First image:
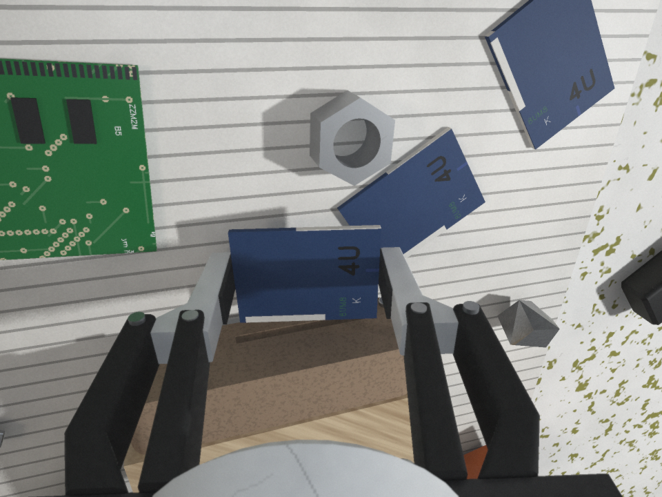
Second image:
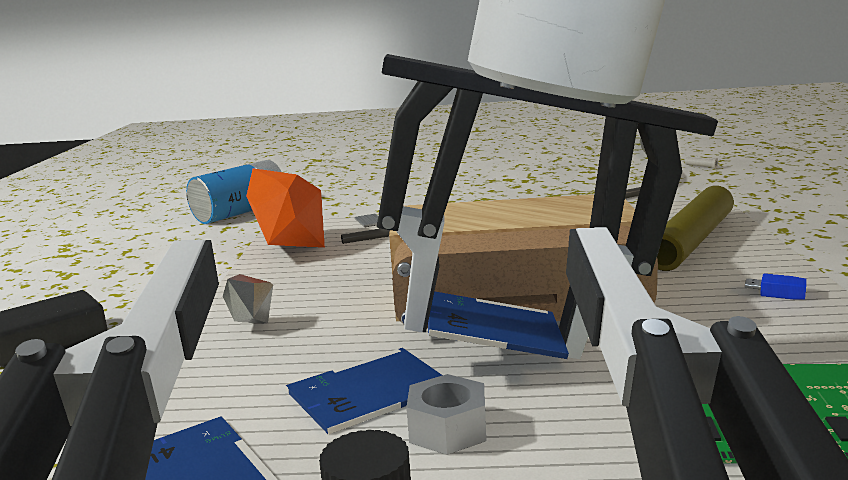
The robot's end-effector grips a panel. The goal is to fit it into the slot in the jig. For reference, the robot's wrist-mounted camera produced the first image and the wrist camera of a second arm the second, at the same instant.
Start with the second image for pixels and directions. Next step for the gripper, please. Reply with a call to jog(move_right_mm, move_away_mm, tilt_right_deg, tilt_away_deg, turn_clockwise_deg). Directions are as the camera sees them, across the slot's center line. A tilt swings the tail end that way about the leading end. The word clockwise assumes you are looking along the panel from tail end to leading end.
jog(0.9, 1.4, 0, 0, -14)
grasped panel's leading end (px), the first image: (308, 318)
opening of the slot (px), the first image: (305, 326)
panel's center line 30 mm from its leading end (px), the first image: (305, 250)
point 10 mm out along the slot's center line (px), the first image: (304, 305)
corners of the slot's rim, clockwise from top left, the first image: (235, 336), (368, 310), (372, 317), (236, 343)
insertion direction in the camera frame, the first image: [0.02, 0.87, 0.50]
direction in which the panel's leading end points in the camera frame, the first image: [0.02, 0.87, 0.50]
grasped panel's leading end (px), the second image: (490, 303)
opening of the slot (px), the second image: (492, 302)
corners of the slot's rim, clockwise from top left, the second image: (427, 301), (556, 293), (556, 303), (428, 310)
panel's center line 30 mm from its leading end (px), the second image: (496, 334)
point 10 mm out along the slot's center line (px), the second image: (494, 311)
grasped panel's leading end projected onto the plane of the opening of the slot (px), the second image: (489, 299)
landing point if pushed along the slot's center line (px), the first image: (309, 327)
